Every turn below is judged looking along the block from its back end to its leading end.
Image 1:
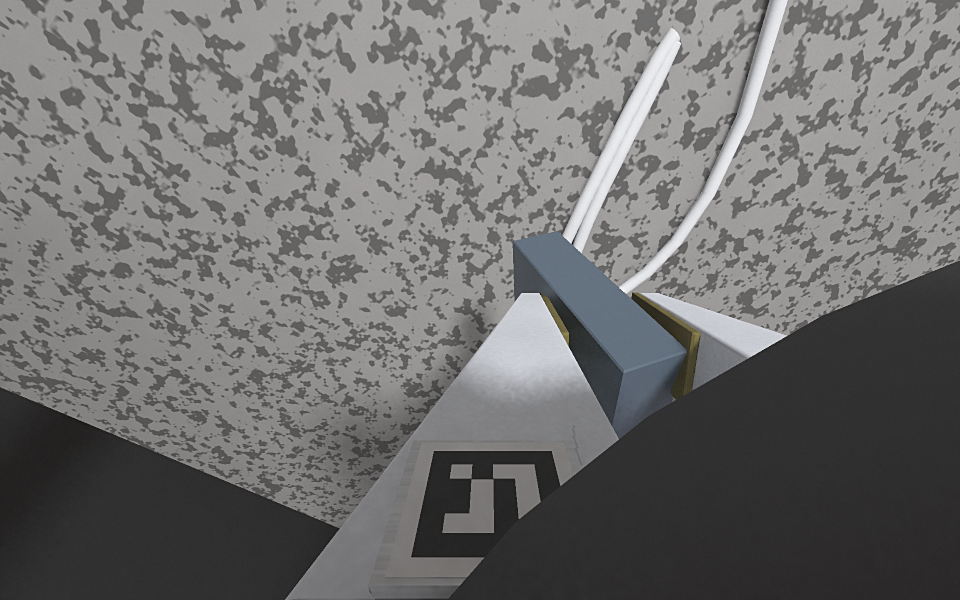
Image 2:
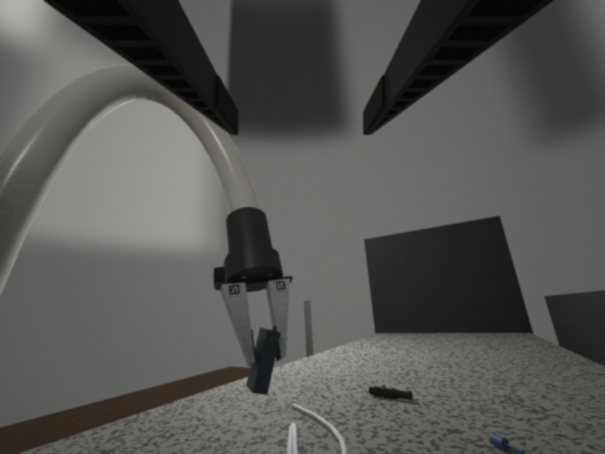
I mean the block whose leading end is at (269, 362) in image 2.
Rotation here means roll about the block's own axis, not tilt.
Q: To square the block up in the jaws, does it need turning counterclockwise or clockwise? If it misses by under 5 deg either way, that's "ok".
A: Clockwise
